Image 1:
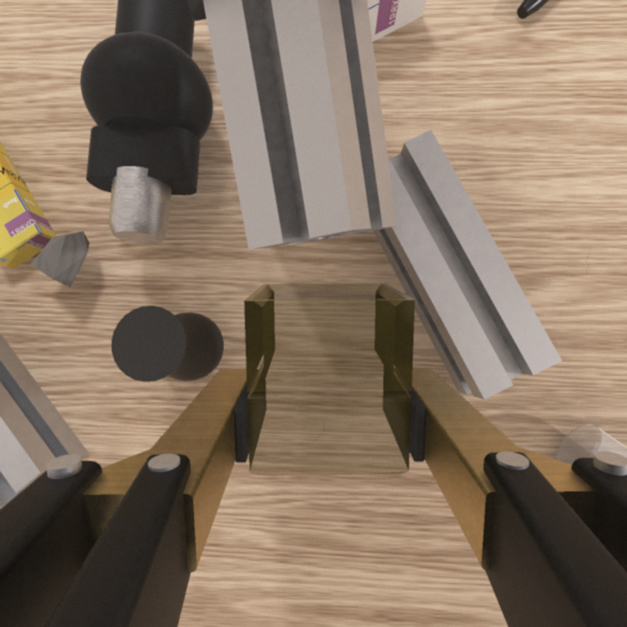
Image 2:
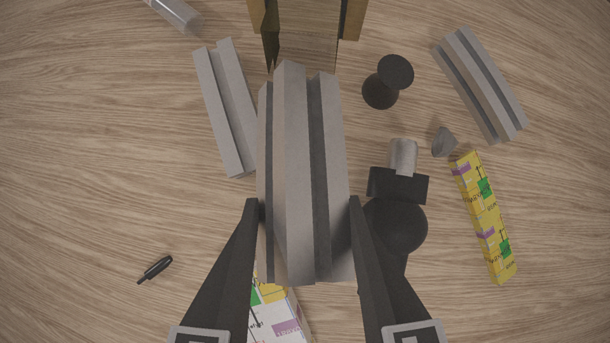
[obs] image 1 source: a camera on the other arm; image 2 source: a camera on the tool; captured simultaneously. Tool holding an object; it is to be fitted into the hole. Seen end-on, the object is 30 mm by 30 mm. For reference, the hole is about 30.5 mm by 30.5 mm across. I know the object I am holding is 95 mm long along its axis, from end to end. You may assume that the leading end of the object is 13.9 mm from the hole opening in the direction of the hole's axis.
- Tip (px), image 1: [325, 237]
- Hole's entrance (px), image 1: [326, 290]
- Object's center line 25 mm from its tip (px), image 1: [311, 142]
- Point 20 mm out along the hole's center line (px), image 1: [326, 212]
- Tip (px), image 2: [296, 83]
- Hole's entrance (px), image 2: [300, 56]
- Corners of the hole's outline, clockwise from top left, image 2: [268, 34], [331, 38], [327, 76], [274, 72]
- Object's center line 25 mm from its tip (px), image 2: [298, 127]
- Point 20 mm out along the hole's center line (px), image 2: [294, 86]
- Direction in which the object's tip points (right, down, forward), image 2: [-0.04, -0.96, 0.29]
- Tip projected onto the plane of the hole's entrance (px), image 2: [300, 63]
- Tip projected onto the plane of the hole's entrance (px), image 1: [325, 288]
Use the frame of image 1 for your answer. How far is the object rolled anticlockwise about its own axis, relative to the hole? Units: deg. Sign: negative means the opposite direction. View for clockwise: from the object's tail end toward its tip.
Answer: -31
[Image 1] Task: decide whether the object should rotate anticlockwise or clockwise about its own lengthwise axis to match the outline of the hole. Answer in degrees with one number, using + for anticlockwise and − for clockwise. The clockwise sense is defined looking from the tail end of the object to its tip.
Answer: +31
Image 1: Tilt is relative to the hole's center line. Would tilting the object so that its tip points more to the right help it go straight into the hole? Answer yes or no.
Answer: no
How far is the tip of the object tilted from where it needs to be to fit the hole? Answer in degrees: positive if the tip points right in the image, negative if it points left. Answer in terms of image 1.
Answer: +9°
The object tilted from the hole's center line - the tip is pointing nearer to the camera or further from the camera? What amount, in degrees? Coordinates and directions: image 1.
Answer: 1° nearer
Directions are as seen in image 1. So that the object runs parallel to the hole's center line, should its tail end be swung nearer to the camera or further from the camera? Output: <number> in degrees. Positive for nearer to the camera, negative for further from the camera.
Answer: +1
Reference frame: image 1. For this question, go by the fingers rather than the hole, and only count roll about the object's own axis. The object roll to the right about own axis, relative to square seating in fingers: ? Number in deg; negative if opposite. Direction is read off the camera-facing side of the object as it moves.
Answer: -30
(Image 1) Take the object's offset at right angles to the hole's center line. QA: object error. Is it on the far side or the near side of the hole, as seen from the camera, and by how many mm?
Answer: Far side, 5.8 mm
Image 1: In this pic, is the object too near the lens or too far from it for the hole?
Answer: Too far
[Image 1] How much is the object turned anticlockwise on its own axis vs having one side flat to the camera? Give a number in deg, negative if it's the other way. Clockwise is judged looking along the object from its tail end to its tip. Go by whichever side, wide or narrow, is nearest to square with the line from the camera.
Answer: -29
